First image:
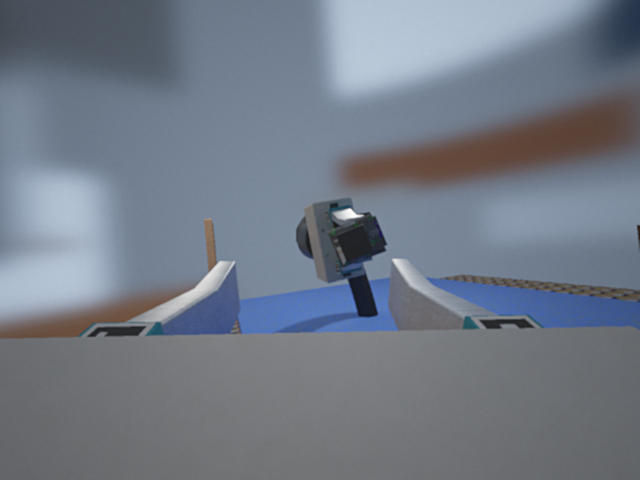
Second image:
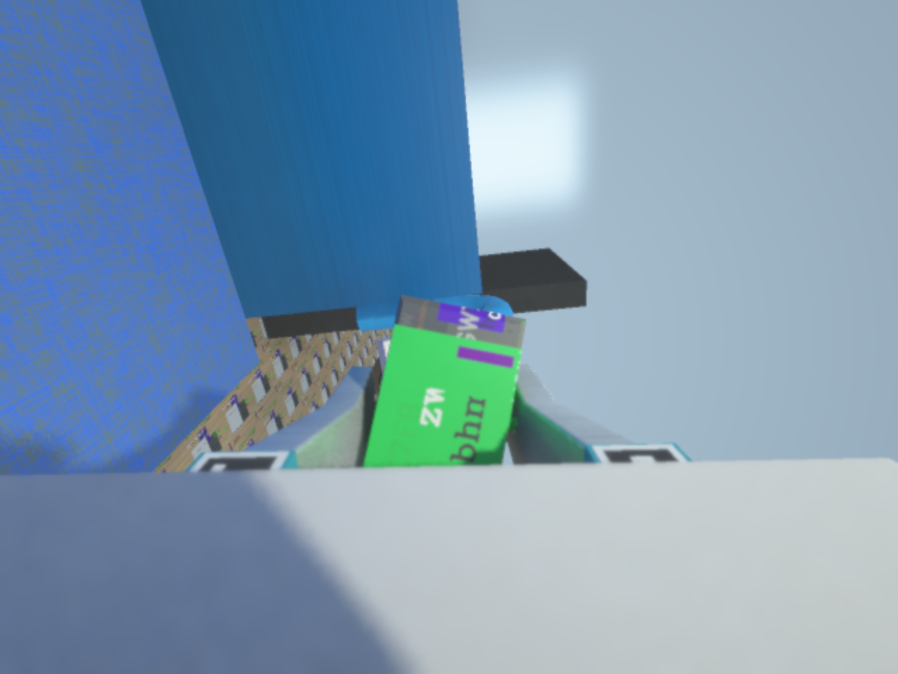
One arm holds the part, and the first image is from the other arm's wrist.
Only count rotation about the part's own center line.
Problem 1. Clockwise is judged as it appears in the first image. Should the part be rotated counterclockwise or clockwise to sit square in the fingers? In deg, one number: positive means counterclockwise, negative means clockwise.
-12
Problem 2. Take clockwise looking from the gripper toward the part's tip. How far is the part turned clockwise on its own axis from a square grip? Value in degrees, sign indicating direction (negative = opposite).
12
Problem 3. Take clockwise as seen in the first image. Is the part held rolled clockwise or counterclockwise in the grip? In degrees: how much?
12° counterclockwise
